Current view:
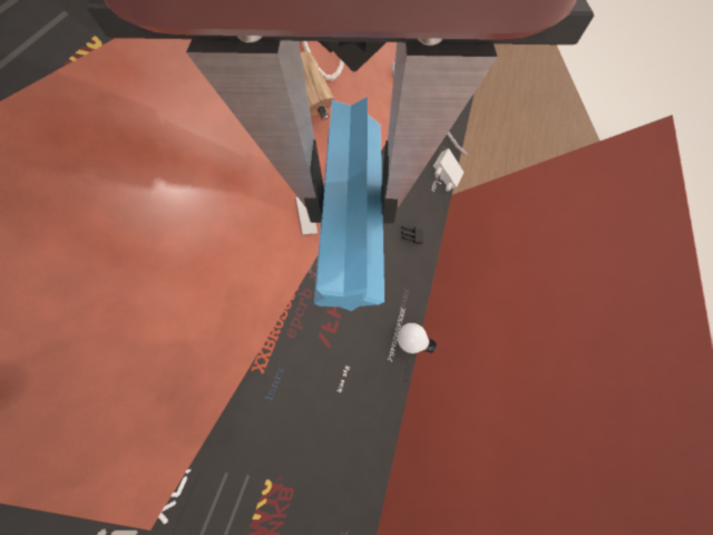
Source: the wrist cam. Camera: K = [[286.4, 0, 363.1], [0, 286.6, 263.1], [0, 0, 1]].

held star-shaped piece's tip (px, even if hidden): (353, 117)
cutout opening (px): (354, 28)
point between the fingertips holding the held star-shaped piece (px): (352, 209)
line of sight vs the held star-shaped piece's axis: 39°
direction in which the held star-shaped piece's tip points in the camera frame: [0.01, -0.91, 0.42]
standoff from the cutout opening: 68.1 mm
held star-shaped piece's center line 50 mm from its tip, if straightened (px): (347, 202)
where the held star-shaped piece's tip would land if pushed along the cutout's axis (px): (358, 33)
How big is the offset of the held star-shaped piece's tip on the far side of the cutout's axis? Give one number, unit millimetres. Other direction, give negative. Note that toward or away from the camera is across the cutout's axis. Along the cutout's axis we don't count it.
+2.3
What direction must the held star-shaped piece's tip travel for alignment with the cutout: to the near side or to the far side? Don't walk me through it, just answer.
near side
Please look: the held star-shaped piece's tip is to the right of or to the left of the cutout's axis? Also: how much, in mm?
right, 2.5 mm
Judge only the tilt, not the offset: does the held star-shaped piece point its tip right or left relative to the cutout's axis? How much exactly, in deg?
left, 1°
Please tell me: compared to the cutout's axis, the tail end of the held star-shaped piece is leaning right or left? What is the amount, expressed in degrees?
right, 1°
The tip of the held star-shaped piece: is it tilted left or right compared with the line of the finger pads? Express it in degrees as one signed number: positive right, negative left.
0
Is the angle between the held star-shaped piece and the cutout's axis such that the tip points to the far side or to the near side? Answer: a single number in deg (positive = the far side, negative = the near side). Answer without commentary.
+2
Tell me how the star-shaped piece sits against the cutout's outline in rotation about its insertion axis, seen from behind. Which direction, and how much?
Clockwise, 19 degrees
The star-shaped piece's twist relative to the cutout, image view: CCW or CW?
CW
